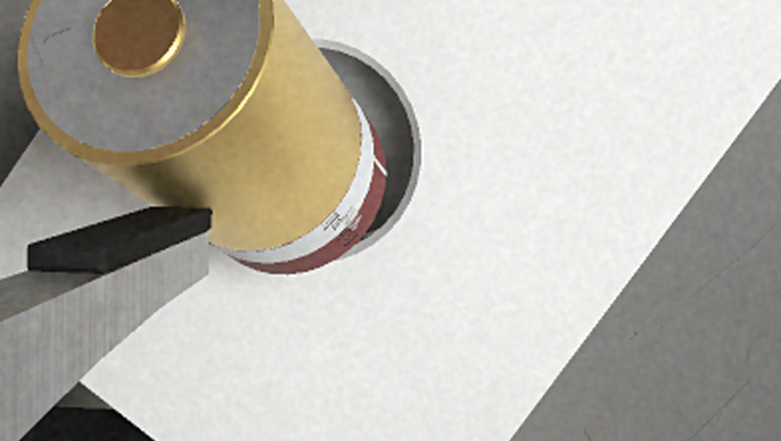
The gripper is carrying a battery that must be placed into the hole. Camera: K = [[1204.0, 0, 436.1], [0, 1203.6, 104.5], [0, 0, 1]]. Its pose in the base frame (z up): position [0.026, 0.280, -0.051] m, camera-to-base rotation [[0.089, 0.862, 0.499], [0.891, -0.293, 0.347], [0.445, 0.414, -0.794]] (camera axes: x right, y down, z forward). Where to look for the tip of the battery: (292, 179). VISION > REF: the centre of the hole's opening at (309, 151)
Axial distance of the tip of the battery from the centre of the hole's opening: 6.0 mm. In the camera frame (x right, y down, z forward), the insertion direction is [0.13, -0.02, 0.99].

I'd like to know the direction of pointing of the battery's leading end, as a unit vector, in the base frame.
[0.77, 0.38, -0.52]
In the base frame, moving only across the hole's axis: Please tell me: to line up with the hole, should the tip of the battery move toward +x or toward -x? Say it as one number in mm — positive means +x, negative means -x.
-3.0
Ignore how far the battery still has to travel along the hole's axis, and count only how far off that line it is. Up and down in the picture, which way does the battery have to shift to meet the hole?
Up
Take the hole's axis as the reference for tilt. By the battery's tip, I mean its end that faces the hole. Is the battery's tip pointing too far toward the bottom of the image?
Yes
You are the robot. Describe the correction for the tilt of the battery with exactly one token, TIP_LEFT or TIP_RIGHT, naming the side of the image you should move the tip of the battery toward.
TIP_LEFT
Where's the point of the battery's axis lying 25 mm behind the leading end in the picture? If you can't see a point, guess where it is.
(229, 119)
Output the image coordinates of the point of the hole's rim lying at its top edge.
(309, 47)
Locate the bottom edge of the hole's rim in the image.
(310, 254)
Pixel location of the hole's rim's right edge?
(412, 151)
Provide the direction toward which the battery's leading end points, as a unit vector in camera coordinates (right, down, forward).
[0.18, 0.33, 0.93]
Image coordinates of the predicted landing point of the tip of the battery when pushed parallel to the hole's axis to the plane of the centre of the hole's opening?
(302, 175)
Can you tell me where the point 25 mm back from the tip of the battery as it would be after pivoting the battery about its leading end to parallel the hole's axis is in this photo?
(236, 198)
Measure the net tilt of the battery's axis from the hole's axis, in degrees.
21
